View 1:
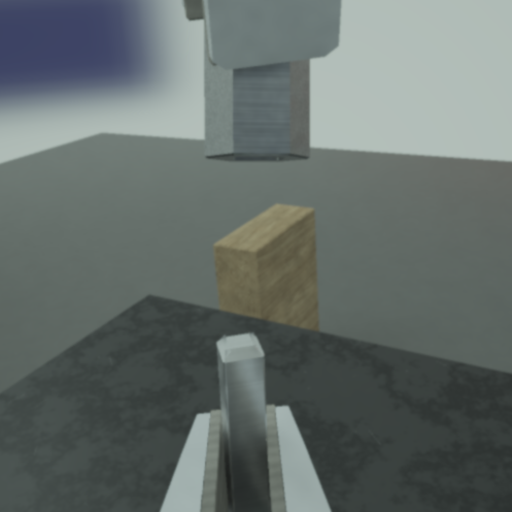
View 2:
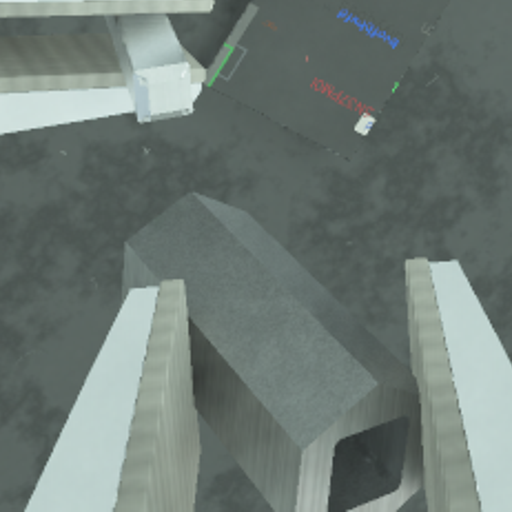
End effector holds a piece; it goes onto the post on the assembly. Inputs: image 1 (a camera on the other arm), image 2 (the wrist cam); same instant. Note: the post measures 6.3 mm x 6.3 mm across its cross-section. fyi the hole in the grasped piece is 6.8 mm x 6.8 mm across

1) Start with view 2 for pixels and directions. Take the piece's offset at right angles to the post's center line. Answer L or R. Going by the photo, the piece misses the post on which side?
L
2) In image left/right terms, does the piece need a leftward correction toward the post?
No
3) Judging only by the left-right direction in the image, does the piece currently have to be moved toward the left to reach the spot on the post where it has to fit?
No
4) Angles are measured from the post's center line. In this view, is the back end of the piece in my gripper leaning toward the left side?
No
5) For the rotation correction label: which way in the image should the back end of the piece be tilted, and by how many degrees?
Left, 15°
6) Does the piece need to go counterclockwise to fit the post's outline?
Yes
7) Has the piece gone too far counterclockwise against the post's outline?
No
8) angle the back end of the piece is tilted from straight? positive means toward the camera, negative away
-9°
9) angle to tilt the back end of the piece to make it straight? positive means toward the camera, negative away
+9°
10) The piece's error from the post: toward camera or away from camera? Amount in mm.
Away from camera, 2.6 mm.
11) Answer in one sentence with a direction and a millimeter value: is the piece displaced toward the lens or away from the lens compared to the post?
It is displaced 2.6 mm away from the lens.
